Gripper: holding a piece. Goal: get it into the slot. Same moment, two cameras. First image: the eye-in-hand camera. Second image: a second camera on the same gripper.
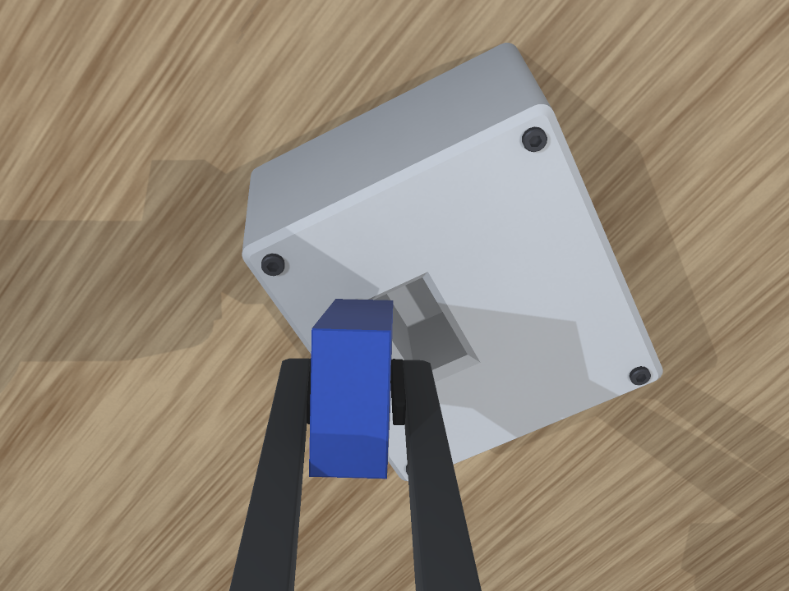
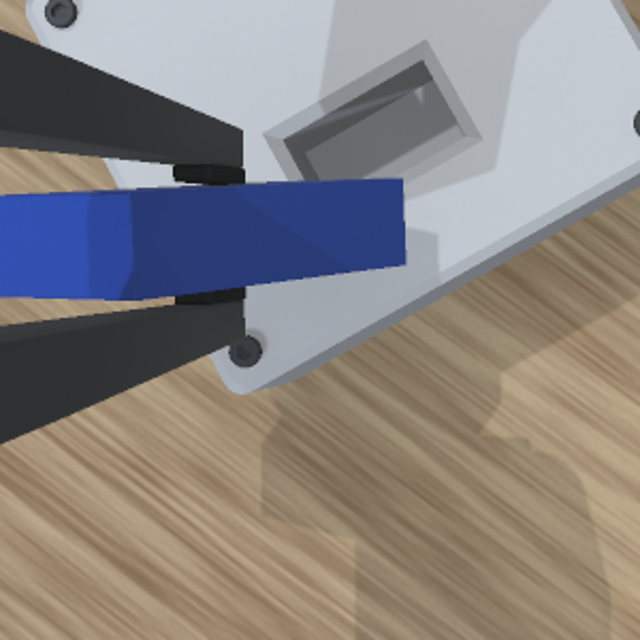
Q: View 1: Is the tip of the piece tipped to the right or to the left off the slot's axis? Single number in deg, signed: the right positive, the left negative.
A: +1
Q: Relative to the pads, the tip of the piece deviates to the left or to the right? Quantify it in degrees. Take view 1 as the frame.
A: 3° right
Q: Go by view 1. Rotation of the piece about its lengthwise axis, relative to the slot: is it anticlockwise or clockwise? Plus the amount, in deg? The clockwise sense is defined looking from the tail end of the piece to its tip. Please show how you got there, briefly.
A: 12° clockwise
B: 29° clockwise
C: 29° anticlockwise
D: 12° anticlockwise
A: Across its tip, its midline runs from (334, 353) to (391, 354)
Matched to the slot, that would run from (337, 367) to (388, 340)
So it's rolled about 29° clockwise
Answer: B
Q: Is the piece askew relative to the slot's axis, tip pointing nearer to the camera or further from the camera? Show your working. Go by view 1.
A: If it were straight, the piece would be seen about 38° from end-on
It's seen about 9° from end-on
Its tail end leans 38 - 9 = 29° nearer to the camera, so its tip points further from the camera
Answer: further
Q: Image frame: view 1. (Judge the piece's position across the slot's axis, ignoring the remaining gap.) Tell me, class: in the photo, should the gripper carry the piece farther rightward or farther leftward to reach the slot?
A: It should carry it farther rightward.
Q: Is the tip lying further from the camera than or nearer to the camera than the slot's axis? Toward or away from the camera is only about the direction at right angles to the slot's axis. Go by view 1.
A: nearer
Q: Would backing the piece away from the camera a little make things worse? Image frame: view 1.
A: No
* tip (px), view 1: (363, 354)
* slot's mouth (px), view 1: (419, 334)
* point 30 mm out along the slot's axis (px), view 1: (435, 426)
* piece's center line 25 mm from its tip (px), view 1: (357, 374)
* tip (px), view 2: (339, 222)
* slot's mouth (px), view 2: (372, 136)
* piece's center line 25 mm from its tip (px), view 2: (219, 232)
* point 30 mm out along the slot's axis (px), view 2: (341, 110)
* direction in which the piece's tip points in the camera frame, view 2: [0.57, -0.06, 0.82]
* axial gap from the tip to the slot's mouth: 10.9 mm
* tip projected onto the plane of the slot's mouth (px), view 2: (350, 226)
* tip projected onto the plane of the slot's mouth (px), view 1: (360, 323)
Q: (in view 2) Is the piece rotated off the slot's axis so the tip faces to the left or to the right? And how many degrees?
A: 29° right
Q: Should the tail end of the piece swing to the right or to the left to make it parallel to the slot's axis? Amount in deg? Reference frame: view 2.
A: 29° right
